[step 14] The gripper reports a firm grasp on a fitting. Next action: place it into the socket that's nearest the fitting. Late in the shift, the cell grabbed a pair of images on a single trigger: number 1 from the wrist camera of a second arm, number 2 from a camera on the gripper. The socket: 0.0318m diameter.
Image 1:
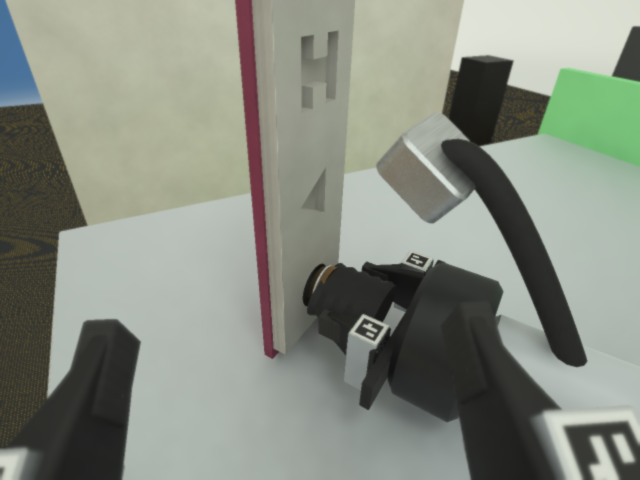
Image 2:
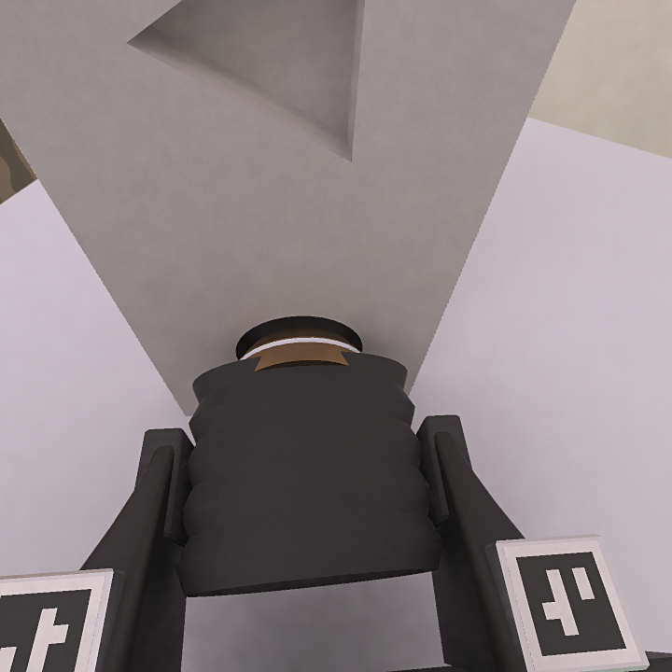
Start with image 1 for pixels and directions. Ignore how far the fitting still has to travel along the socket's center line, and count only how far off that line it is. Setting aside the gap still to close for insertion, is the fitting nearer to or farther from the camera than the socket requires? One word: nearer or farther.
nearer
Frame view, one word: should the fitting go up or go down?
down
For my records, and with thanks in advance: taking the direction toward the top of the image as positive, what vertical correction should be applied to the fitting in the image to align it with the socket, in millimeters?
-1.2 mm
